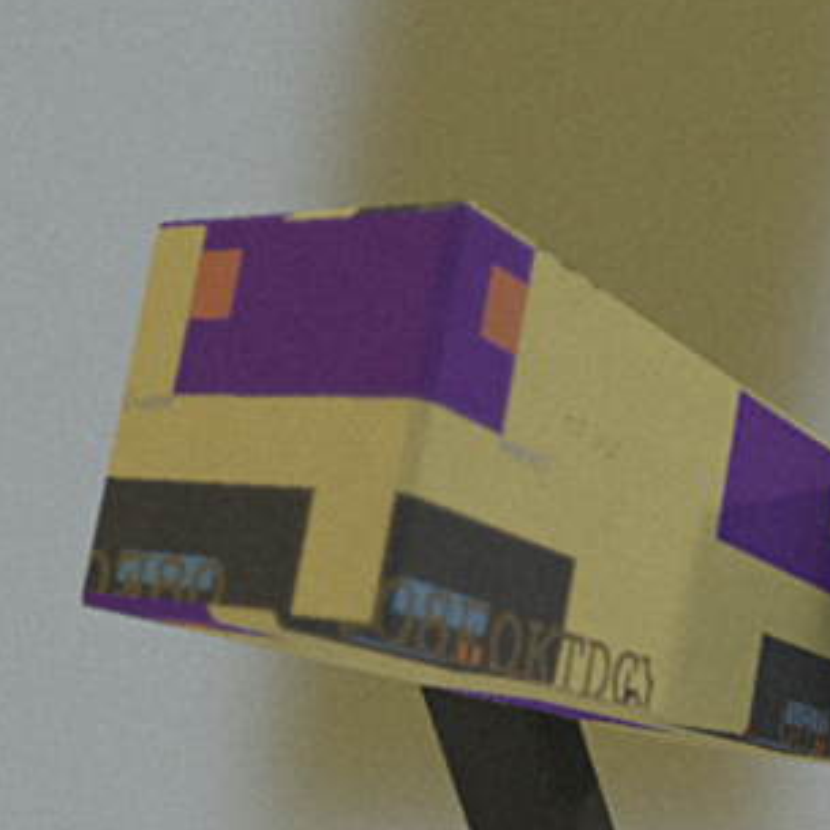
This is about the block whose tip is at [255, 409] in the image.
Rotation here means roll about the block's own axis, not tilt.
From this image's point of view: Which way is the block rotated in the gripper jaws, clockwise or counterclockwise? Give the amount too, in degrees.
clockwise, 23°
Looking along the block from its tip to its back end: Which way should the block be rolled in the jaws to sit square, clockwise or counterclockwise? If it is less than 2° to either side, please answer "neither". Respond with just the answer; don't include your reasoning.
counterclockwise
